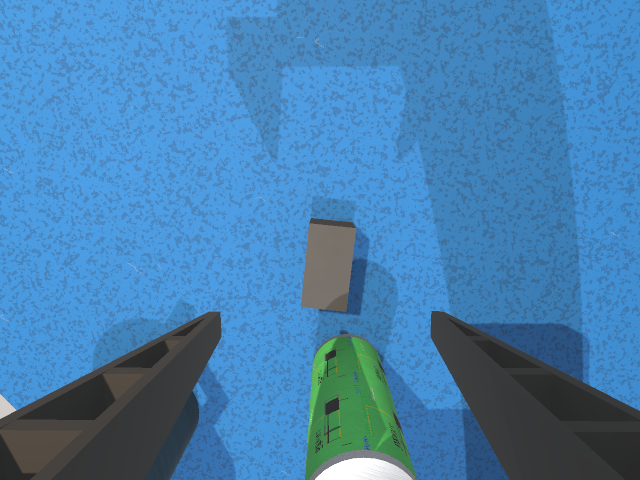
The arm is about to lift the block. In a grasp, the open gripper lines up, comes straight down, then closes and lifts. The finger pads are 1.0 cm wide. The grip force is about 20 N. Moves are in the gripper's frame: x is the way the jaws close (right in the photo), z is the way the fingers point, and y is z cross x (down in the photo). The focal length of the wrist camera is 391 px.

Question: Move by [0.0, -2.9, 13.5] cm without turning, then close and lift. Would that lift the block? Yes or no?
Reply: No
